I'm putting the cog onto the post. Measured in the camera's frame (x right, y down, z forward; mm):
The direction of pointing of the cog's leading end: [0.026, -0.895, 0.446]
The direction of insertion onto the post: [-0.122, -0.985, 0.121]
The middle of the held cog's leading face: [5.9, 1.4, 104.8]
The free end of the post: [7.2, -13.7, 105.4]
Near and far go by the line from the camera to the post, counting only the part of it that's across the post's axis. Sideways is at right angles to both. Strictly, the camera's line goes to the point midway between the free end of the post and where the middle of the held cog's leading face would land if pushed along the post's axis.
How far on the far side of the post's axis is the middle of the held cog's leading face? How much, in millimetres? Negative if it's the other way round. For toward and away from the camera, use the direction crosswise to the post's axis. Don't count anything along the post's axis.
1
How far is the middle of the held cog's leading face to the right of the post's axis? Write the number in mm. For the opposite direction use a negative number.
-3
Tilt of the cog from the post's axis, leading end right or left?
right
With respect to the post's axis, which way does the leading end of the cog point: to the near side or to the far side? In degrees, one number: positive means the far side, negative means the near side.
20
